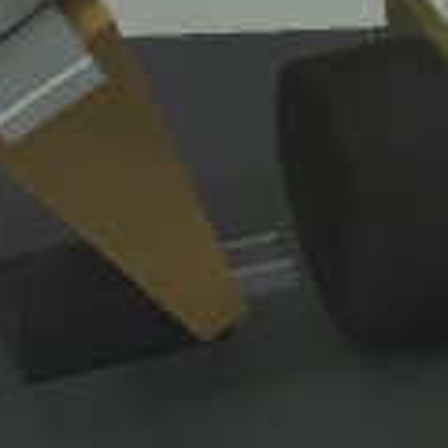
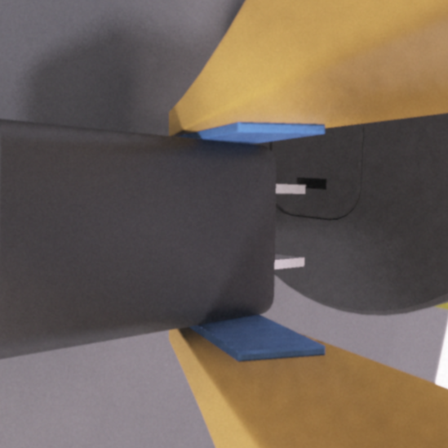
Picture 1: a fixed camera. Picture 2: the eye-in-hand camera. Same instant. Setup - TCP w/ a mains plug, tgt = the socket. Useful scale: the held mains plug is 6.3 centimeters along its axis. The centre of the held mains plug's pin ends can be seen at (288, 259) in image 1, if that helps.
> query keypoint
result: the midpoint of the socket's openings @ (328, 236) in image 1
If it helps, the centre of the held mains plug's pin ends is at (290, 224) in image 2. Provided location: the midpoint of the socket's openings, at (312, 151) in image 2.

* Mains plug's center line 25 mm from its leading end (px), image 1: (178, 284)
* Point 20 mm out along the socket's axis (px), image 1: (244, 257)
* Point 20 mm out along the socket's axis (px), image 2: (247, 148)
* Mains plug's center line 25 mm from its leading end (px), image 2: (191, 227)
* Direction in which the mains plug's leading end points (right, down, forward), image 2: [0.79, 0.03, 0.61]
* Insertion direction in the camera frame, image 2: [0.79, 0.00, 0.61]
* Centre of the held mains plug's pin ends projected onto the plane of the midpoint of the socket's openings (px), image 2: (334, 221)
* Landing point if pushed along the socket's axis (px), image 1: (346, 245)

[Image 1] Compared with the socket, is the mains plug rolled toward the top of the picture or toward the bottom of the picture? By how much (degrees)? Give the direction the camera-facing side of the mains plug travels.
3 degrees up

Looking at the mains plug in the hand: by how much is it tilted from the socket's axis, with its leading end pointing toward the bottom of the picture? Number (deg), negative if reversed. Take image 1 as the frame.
1

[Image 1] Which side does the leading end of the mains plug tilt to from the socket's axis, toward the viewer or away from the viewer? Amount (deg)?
1 degree toward

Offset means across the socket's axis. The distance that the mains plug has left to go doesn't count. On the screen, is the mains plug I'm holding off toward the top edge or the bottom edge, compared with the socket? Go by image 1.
bottom

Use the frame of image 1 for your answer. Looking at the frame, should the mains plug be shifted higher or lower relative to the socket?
Higher

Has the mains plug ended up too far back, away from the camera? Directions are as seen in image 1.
No

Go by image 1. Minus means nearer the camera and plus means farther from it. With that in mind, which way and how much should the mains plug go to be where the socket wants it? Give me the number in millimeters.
+14.3 mm
